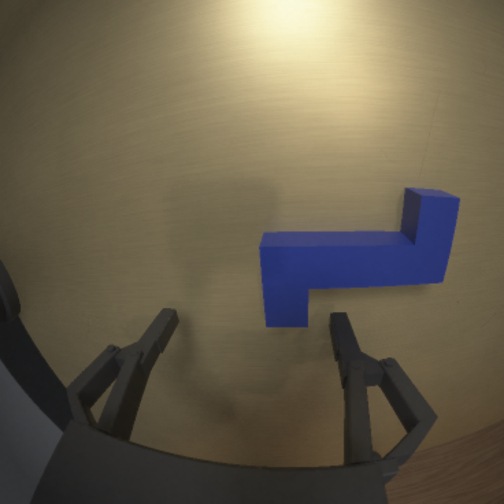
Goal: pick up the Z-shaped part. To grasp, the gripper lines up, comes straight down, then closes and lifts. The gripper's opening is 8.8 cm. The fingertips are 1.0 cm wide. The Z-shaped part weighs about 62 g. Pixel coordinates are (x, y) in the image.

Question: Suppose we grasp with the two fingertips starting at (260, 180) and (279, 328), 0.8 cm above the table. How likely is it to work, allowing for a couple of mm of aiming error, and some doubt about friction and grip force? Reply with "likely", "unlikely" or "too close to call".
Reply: likely
